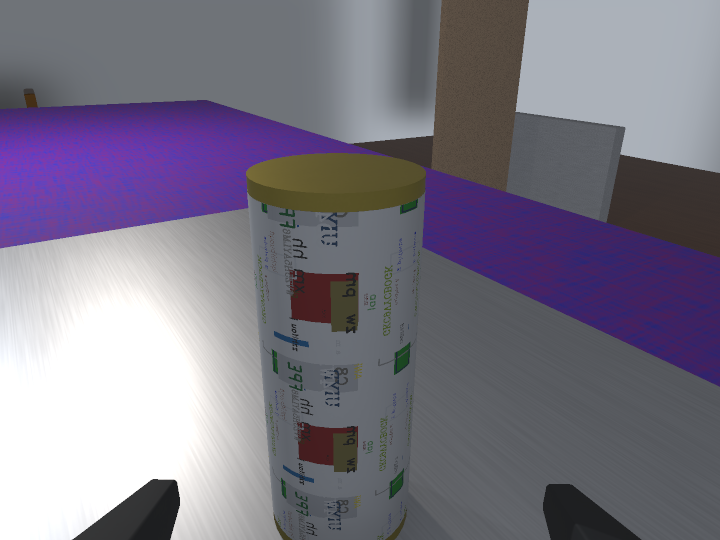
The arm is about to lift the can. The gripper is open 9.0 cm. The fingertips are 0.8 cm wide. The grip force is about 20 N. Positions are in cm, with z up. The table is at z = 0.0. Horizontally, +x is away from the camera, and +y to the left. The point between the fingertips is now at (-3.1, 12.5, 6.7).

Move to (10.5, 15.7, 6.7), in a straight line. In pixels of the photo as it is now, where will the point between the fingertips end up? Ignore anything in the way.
(293, 271)

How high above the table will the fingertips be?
6.7 cm

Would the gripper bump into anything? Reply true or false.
true

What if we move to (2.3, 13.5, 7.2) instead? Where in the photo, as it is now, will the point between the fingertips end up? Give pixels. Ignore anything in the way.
(331, 356)

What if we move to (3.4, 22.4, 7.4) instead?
(81, 331)

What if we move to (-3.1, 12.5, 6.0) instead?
(361, 512)

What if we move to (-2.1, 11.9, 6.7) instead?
(384, 462)

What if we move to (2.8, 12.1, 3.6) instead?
(369, 429)

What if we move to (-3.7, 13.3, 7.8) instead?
(325, 475)
